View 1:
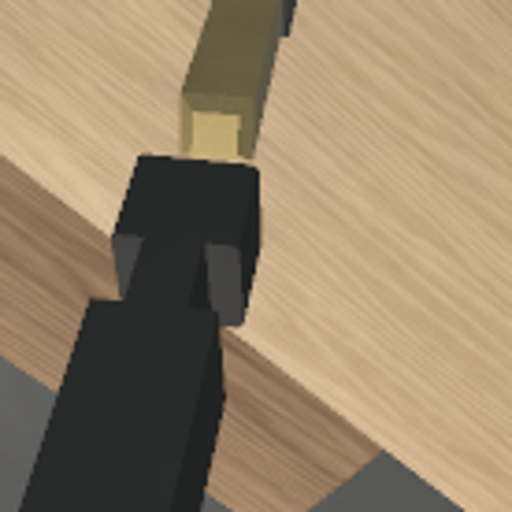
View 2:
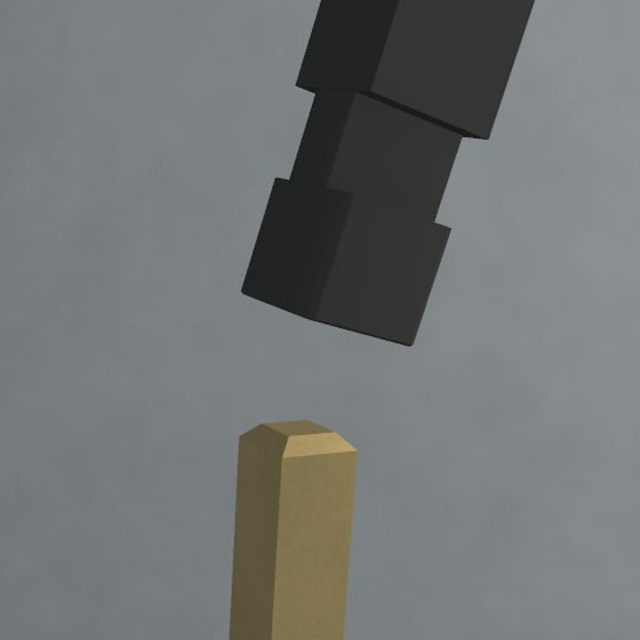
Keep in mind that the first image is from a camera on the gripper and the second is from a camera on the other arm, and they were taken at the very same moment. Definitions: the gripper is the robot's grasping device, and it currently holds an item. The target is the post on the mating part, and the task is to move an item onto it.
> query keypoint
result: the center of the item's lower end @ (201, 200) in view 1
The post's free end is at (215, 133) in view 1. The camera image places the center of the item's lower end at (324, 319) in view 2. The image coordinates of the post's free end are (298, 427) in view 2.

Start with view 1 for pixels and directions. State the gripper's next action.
Swing the item's rear end 15° nearer to the camera, pivoting on its leading end. Shift the item 1 mm to the left and 3 mm nearer to the camera. Then guide it straight on.
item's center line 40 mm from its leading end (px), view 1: (132, 450)
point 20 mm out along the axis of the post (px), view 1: (193, 208)
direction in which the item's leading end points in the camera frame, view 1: [0.11, -0.69, 0.71]
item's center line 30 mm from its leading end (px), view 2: (402, 75)
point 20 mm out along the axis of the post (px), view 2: (308, 265)
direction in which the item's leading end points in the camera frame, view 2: [-0.29, 0.94, 0.16]
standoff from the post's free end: 13 mm
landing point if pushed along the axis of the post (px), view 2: (317, 426)
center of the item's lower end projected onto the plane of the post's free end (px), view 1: (215, 151)
